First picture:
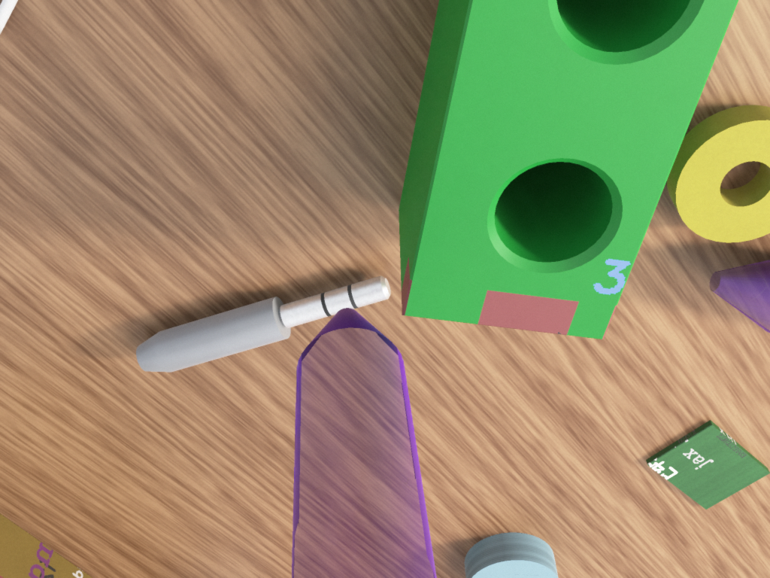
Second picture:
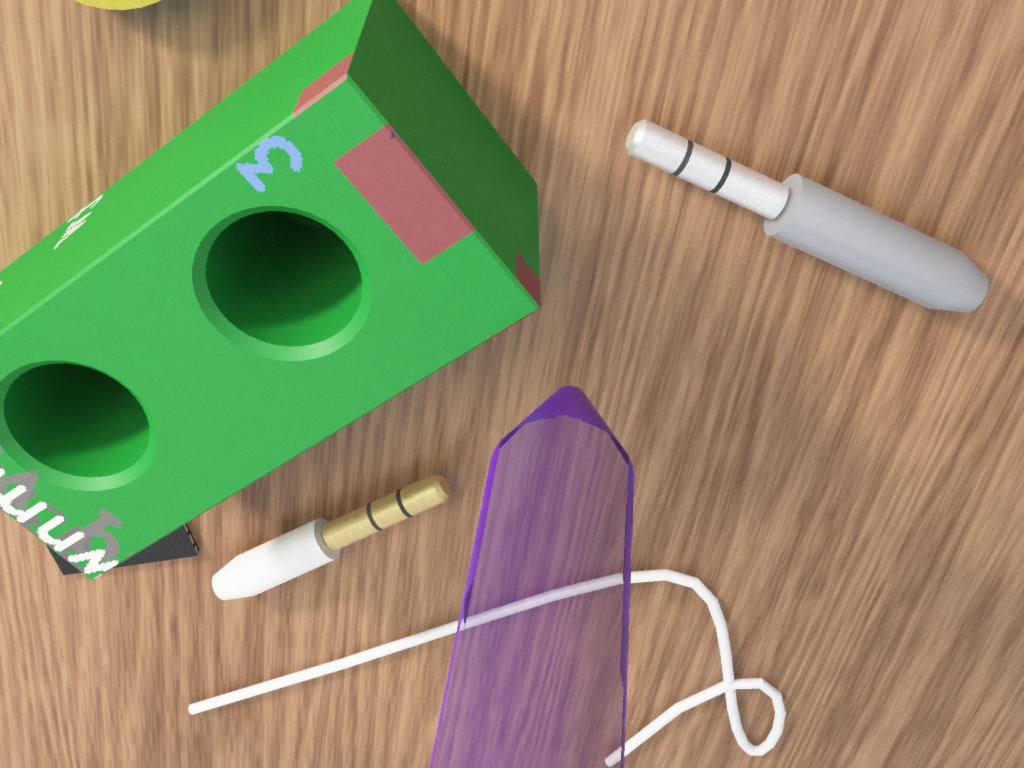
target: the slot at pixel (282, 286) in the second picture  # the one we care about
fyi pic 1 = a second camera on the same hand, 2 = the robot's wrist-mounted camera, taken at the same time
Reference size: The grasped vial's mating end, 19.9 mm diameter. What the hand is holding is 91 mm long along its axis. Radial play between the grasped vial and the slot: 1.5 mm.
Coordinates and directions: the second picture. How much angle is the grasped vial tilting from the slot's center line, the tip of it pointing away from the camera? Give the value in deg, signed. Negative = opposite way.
-1.2
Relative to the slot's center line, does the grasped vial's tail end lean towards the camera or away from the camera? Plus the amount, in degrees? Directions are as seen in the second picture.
Away, 1.2 degrees
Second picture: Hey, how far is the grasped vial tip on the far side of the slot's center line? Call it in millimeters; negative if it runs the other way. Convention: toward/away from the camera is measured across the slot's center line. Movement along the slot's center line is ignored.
+9
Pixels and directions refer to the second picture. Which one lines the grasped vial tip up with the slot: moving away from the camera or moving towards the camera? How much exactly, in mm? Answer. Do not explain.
Towards, 9 mm
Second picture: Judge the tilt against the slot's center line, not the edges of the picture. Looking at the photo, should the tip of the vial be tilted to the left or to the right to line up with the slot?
To the left.
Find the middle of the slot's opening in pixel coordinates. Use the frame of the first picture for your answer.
(554, 218)
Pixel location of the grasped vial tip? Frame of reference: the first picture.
(347, 318)
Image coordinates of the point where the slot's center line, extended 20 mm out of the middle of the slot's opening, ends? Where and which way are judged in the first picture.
(573, 278)
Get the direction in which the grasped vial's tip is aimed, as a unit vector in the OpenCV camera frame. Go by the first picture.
[-0.07, -0.53, 0.85]
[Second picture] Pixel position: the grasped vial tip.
(570, 399)
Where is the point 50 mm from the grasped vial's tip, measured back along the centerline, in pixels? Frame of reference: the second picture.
(540, 658)
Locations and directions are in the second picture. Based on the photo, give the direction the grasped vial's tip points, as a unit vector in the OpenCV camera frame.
[0.11, -0.58, 0.81]
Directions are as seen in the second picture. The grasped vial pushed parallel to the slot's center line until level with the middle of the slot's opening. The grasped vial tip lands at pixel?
(568, 373)
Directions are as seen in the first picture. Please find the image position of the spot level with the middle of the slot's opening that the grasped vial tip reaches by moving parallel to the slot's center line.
(348, 298)
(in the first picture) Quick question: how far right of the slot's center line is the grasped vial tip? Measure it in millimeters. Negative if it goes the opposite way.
-43
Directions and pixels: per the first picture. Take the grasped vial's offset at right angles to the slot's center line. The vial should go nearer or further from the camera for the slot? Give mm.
Nearer, 14 mm.
